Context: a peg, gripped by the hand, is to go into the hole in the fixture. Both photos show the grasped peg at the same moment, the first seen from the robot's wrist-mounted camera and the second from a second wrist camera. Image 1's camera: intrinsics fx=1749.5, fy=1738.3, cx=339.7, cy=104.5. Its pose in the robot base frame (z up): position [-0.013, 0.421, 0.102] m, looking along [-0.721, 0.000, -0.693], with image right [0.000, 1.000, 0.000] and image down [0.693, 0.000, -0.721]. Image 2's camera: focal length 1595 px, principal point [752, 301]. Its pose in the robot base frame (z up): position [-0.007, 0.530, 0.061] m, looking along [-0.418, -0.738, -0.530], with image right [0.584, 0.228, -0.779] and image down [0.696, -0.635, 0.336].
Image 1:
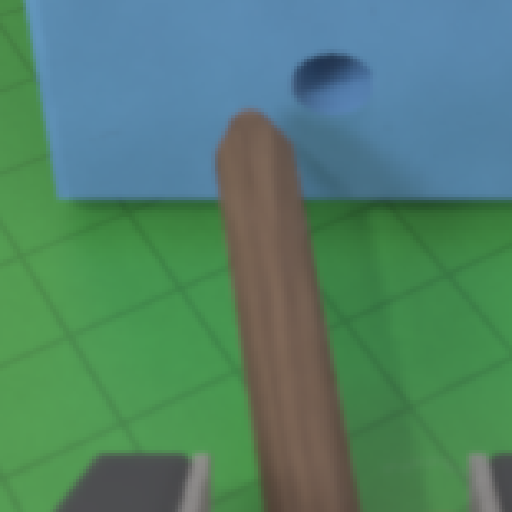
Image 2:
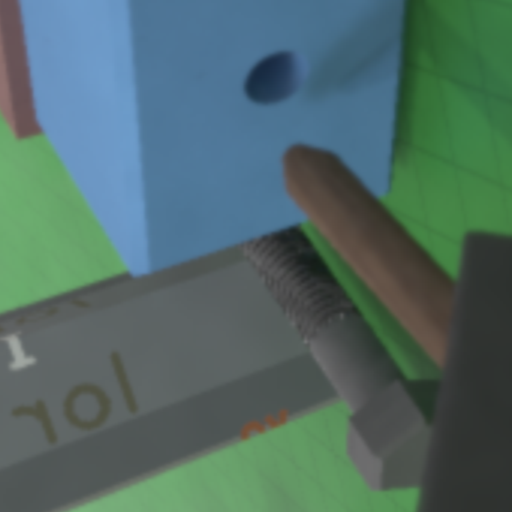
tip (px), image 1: [248, 122]
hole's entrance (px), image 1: [332, 84]
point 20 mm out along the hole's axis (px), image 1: [331, 277]
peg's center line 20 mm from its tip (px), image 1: [282, 328]
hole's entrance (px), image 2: [276, 78]
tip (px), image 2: [295, 156]
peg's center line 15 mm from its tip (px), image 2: [374, 242]
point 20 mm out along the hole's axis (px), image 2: [377, 218]
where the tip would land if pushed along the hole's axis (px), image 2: [274, 126]
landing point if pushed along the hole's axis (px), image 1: [250, 82]
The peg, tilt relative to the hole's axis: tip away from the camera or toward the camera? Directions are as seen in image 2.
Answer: away
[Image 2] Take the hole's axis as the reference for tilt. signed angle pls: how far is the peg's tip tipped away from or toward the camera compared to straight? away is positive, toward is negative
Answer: +7°
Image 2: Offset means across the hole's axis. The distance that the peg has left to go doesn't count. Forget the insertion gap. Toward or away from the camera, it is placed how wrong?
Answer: Too far away from the camera
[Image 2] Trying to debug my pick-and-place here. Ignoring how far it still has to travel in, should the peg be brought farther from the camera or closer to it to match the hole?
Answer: Closer
